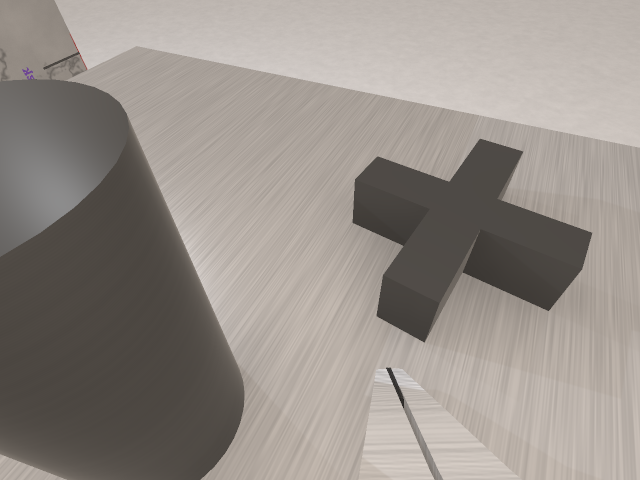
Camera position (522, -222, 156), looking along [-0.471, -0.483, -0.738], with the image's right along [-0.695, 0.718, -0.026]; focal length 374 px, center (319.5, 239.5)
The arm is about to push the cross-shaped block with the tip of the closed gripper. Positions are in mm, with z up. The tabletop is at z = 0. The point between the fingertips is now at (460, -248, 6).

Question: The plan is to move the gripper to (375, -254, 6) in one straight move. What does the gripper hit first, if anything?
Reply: The cross-shaped block

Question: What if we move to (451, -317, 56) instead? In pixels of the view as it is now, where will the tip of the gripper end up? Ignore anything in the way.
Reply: (279, 194)
